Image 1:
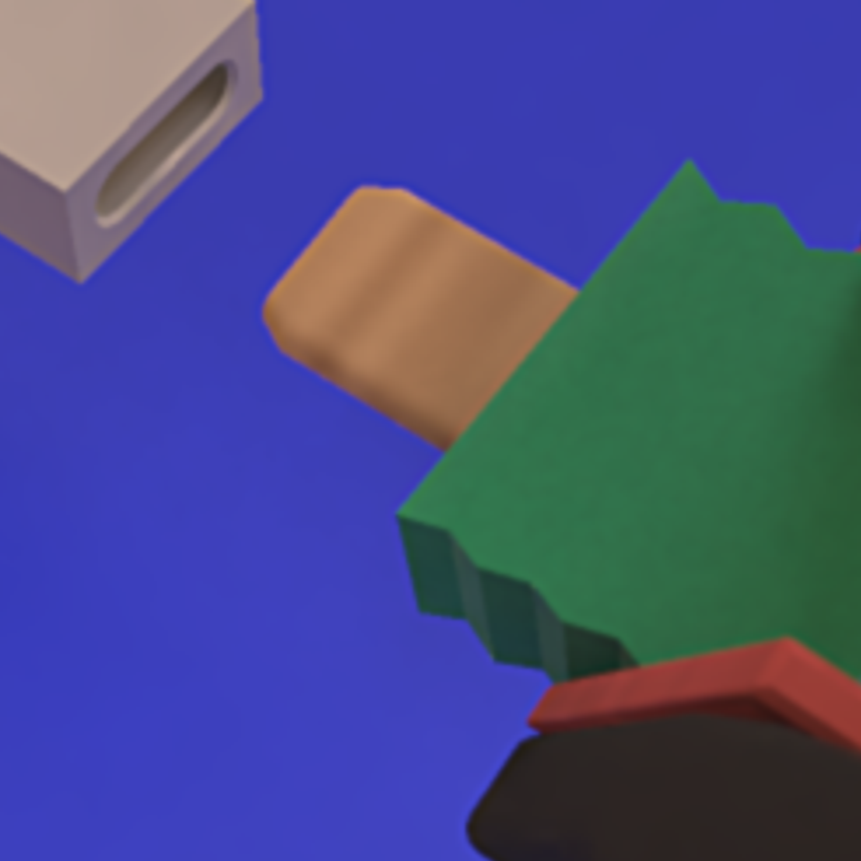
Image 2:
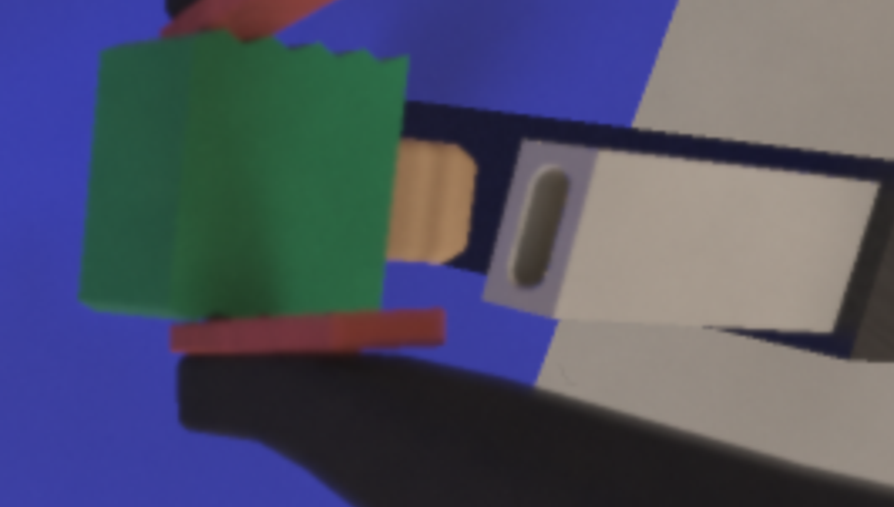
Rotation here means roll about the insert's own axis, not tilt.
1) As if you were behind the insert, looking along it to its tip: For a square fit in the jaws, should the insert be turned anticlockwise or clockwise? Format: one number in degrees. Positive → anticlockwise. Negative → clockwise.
6
